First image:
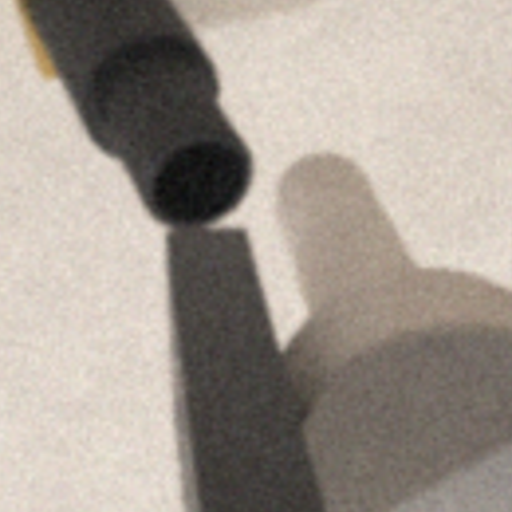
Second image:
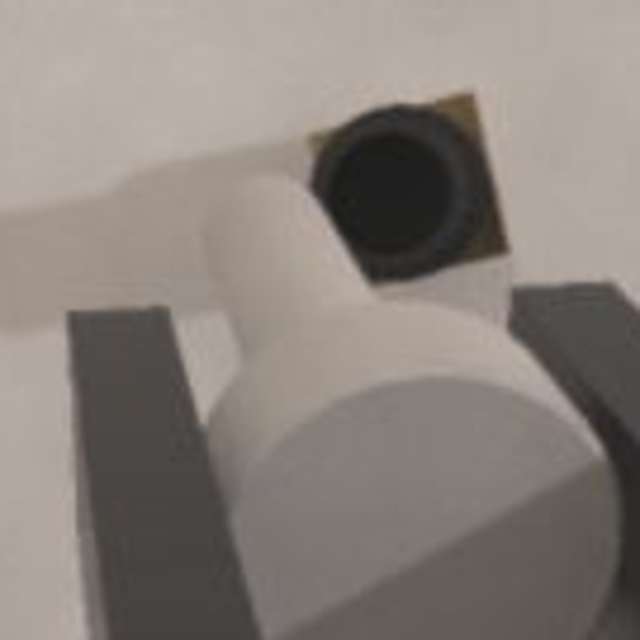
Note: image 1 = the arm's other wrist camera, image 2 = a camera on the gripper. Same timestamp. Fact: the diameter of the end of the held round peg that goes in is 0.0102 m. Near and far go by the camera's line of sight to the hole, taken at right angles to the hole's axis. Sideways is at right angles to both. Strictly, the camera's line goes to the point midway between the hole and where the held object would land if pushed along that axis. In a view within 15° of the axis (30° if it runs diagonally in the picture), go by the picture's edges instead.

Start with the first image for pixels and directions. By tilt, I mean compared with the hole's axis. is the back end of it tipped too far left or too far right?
left
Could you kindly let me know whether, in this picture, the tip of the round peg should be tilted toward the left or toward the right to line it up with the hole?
The tip should be tilted toward the left.
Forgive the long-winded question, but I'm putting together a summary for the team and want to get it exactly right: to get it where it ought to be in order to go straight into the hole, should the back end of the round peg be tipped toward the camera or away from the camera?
Away
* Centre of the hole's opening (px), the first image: (199, 182)
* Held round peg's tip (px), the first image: (322, 200)
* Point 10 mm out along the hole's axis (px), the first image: (229, 233)
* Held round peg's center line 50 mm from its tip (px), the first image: (419, 418)
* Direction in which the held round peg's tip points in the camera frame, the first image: [-0.04, -0.41, 0.91]
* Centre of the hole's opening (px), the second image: (389, 194)
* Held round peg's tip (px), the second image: (263, 235)
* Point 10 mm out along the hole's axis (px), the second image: (383, 194)
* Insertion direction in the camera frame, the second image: [0.22, -0.15, 0.96]
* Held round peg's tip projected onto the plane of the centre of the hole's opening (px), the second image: (278, 232)
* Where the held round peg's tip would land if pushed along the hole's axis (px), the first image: (283, 144)
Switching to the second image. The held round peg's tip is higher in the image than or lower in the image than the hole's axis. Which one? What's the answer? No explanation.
Lower
